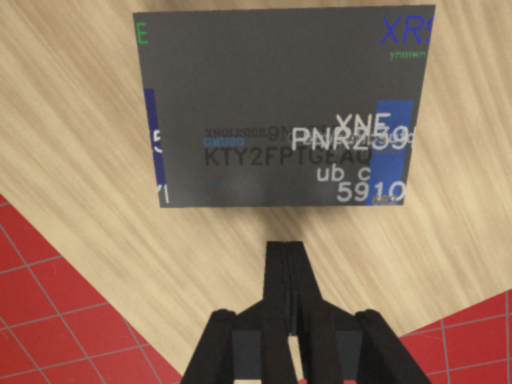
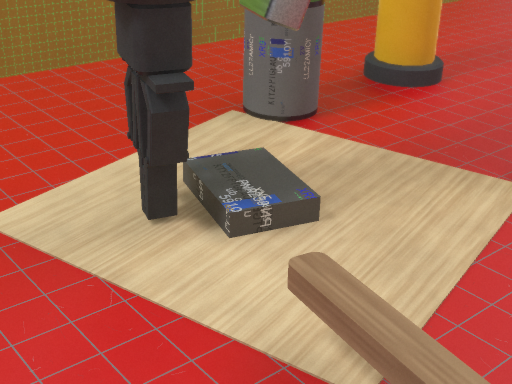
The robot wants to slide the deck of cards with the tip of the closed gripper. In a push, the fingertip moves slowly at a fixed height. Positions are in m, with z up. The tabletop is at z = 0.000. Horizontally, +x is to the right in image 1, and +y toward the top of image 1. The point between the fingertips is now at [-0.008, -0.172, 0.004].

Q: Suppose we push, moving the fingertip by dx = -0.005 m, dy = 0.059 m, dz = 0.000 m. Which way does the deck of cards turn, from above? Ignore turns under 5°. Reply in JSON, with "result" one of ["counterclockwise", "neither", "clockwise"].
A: {"result": "neither"}

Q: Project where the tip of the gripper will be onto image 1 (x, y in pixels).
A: [275, 134]
